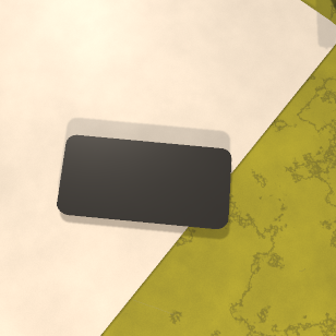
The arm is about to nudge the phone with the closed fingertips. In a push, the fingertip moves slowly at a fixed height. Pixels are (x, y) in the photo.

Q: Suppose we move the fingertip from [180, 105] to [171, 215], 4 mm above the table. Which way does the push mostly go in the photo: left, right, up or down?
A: down

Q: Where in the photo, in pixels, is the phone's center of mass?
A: [145, 181]

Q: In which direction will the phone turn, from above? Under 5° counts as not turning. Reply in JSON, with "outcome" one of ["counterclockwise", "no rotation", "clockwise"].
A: {"outcome": "clockwise"}
